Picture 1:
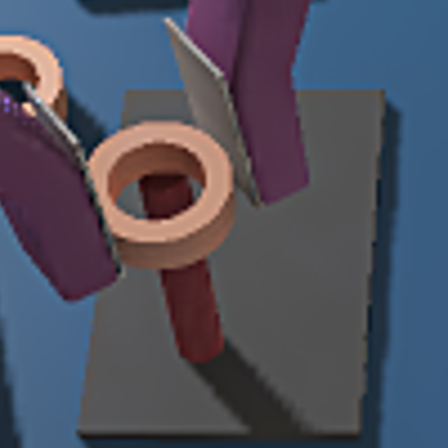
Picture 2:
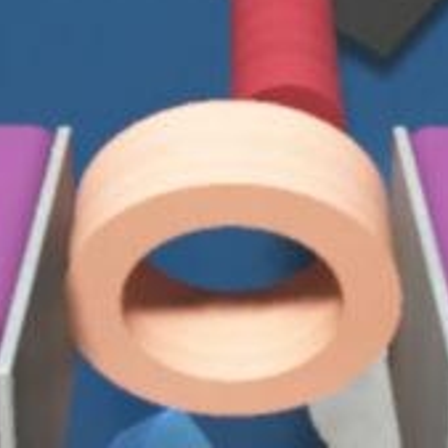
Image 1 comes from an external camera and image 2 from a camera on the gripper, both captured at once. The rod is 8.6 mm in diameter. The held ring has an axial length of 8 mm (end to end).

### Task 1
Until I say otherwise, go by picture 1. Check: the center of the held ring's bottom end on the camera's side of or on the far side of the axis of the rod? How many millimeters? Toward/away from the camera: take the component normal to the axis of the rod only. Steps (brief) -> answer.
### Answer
Picture 1: leading end at [162, 210], rod at [161, 169]
Picture 2: leading end at [232, 218], rod at [287, 130]
Let g be the gap along the axis, d the offset away from picture 1's camera, and s the offset to the right in picture 1
s ≈ -1.3 mm
In picture 1 it looks -6.7 mm out along the axis: 0.63 g + 0.78 d = -6.7
In picture 2 it looks 6.4 mm out along the axis: 0.65 g - 0.7 d + 0.28 s = 6.4
Solving: g = 0.6 mm, d = -9.1 mm
So: Camera's side, 9.1 mm
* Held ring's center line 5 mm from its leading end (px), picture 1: [159, 193]
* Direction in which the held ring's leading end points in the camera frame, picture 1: [-0.06, 0.55, 0.83]
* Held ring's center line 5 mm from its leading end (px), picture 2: [232, 269]
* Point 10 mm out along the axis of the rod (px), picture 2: [292, 229]
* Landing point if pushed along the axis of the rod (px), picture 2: [232, 212]
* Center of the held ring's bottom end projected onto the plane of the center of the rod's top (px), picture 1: [163, 212]
